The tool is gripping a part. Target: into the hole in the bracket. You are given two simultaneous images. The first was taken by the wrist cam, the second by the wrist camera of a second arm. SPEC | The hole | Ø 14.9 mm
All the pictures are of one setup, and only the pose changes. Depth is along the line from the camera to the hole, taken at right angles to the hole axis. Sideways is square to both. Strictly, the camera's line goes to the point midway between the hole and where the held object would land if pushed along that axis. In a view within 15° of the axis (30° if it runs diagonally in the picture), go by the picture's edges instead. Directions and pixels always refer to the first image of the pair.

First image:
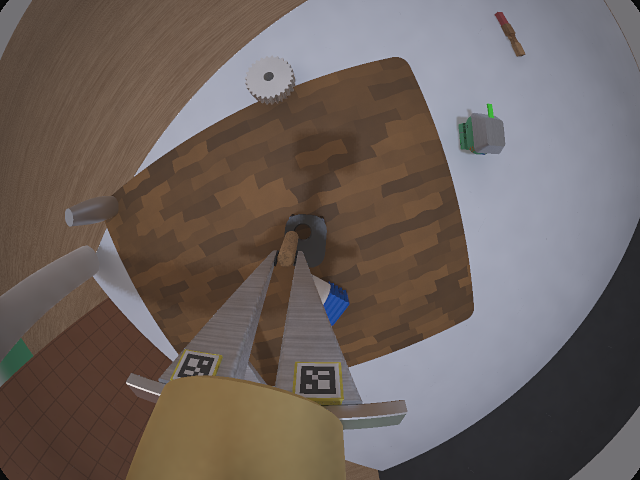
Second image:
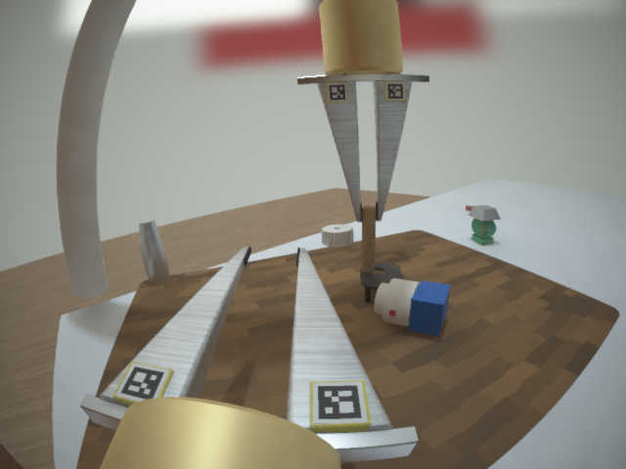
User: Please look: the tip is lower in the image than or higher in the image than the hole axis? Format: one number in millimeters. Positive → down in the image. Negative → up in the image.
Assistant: +4.0

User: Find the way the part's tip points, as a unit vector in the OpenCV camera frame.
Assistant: [-0.04, -0.26, 0.96]

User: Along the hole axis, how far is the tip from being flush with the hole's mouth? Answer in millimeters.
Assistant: 1.6 mm

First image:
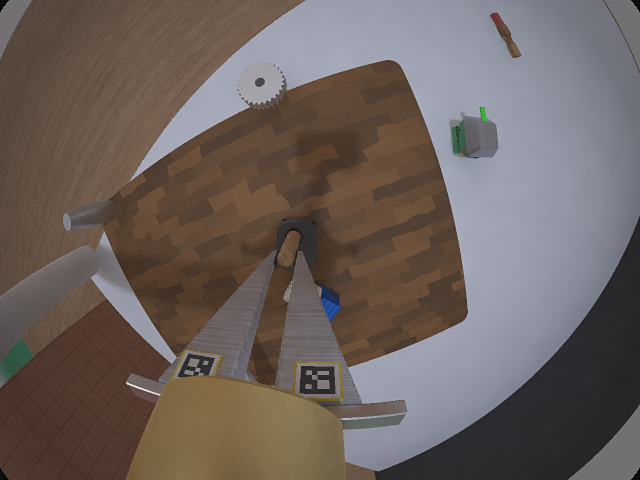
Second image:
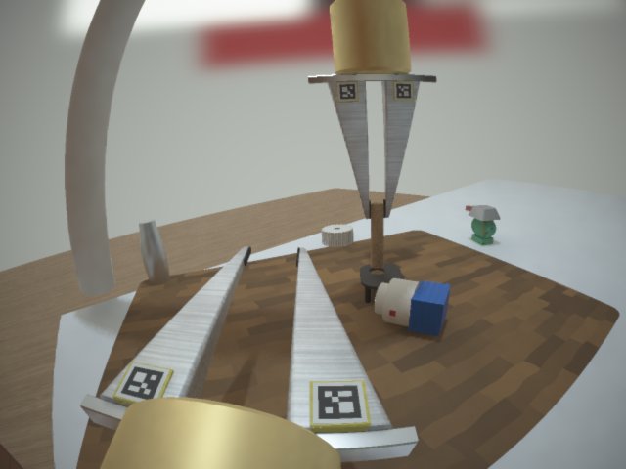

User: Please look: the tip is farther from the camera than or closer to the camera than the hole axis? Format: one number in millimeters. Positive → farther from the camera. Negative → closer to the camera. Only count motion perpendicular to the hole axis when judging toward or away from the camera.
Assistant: -0.8

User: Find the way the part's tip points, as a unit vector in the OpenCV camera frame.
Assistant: [-0.01, -0.27, 0.96]

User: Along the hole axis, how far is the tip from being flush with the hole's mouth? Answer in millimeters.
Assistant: 2.9 mm

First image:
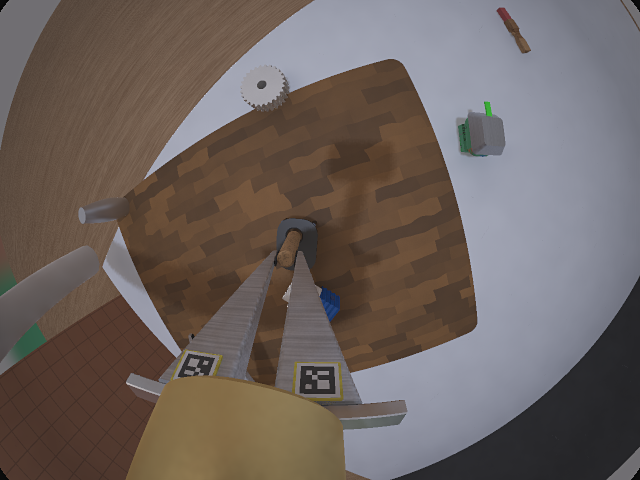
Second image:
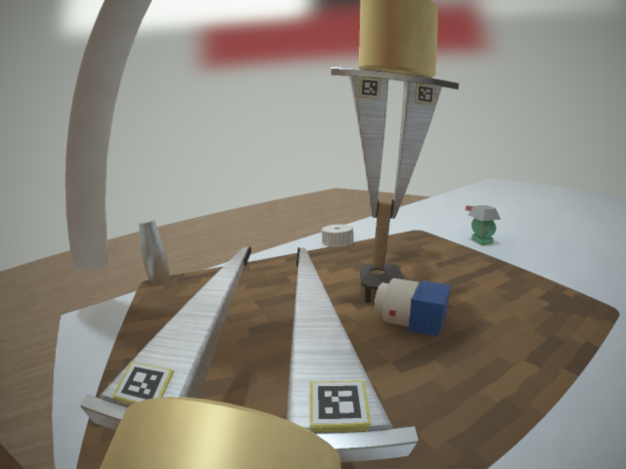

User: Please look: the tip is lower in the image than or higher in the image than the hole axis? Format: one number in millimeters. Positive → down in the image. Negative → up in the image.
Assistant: -0.1

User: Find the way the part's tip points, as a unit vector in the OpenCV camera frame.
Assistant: [-0.01, -0.27, 0.96]

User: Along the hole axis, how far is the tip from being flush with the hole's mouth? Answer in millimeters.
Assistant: 3.7 mm

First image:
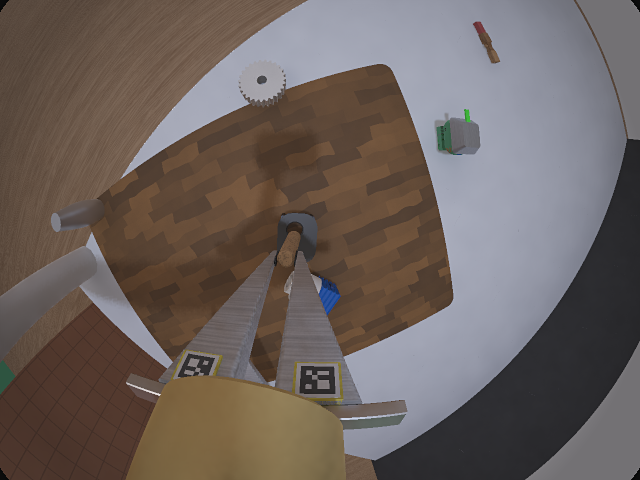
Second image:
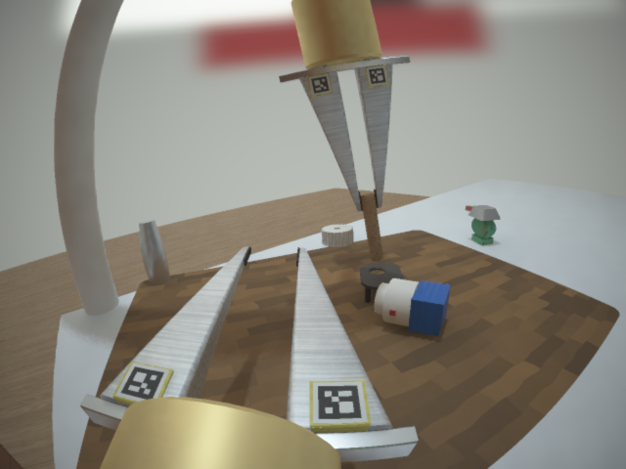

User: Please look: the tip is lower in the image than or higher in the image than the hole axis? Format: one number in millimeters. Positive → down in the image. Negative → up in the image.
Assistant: +3.5

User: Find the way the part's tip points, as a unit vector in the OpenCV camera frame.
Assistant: [-0.01, -0.27, 0.96]

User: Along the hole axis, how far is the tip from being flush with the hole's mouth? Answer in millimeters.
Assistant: 12.9 mm
